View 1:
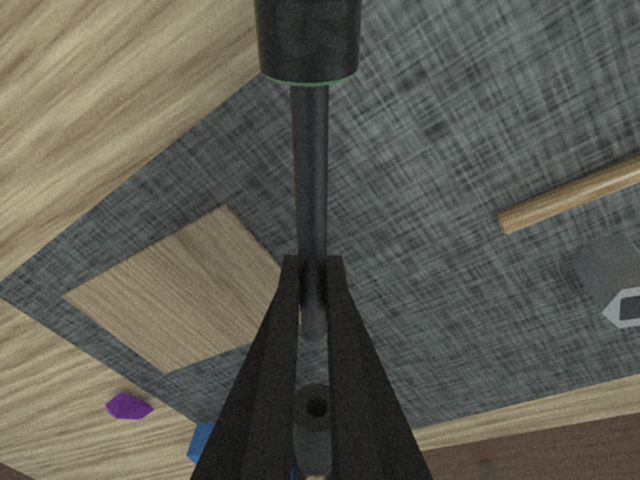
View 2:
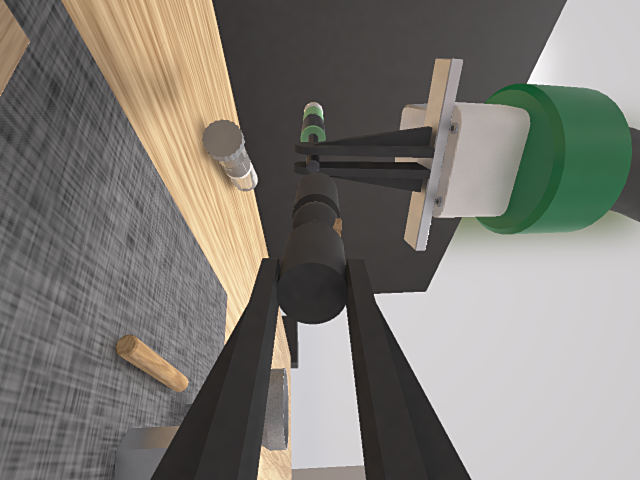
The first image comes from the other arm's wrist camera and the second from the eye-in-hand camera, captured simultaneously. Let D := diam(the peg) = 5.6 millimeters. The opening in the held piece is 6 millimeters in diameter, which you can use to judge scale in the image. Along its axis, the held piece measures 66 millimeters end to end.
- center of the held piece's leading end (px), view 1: (317, 406)
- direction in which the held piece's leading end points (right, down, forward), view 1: [0.01, -0.76, -0.65]
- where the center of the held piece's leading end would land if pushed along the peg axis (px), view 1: (316, 338)
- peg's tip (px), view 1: (313, 333)
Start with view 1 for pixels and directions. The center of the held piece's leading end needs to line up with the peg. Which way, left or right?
left
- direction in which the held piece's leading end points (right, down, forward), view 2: [0.01, -0.42, 0.91]
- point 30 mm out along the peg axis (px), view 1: (314, 402)
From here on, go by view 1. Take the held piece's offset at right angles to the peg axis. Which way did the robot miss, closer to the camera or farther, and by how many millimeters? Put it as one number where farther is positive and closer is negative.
-1.6 mm
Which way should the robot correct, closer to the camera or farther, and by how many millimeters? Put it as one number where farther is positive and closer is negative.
+1.6 mm
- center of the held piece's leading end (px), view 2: (317, 191)
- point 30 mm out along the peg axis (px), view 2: (312, 190)
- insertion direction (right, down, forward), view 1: [0.00, -0.77, -0.63]
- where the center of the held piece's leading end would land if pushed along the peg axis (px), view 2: (316, 168)
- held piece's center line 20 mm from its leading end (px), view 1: (316, 439)
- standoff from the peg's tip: 29.4 mm
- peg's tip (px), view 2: (312, 167)
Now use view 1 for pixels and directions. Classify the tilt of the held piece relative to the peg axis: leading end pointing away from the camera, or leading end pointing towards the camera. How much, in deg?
1 degree towards
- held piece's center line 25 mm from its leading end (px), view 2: (315, 218)
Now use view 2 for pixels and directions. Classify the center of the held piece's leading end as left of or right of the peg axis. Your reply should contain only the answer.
right
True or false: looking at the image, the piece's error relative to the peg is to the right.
True
